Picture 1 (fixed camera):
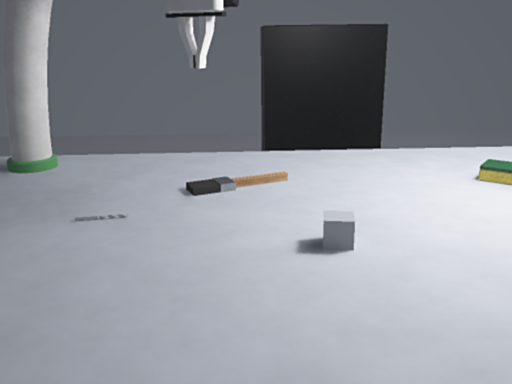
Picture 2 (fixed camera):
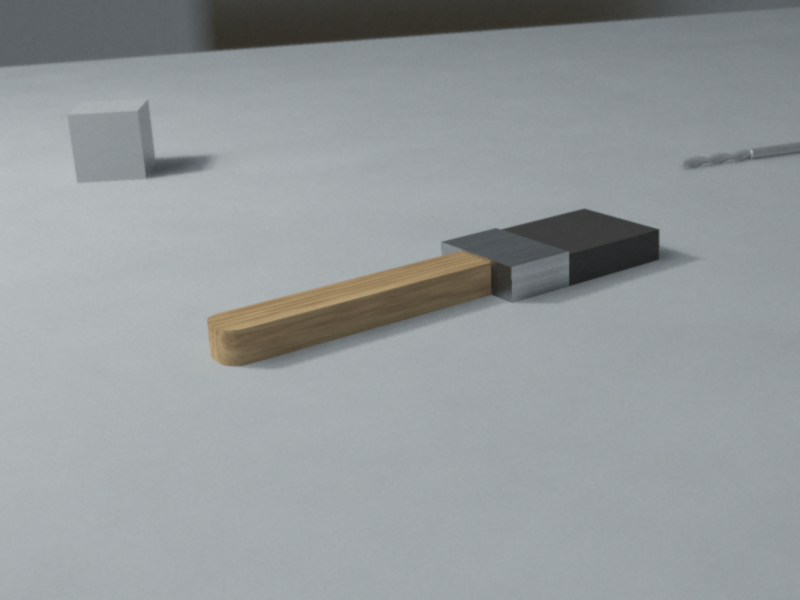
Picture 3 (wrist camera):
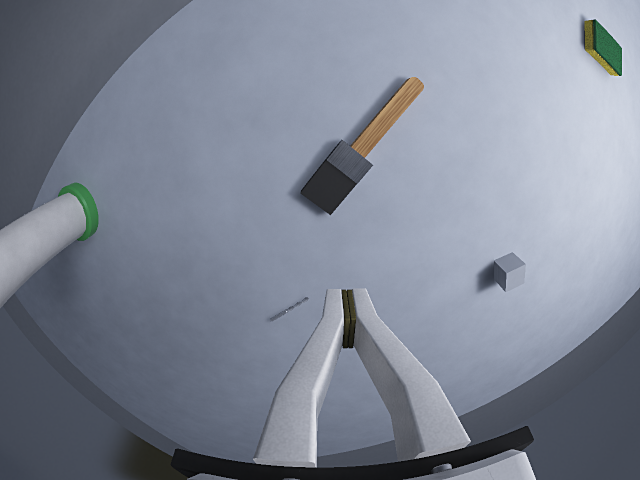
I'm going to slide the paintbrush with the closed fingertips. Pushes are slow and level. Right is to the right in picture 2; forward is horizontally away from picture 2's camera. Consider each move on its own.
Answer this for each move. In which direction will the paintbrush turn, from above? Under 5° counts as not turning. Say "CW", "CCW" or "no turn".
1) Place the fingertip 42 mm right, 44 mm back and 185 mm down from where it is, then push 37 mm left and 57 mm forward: CCW
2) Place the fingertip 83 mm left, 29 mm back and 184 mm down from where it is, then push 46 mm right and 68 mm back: CCW
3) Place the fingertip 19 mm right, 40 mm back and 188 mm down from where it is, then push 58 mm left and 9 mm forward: CCW
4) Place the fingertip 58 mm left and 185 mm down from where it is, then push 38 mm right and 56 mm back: CW
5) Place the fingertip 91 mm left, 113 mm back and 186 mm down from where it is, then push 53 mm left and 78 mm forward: CW
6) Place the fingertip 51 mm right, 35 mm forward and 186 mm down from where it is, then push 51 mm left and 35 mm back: no turn
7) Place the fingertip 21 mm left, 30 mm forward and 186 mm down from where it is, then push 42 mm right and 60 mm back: CW
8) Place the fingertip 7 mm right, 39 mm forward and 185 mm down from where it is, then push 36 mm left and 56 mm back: CW
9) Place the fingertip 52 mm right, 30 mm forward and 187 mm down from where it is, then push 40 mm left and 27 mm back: no turn
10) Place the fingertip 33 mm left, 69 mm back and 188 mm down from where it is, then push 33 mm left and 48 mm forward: CW
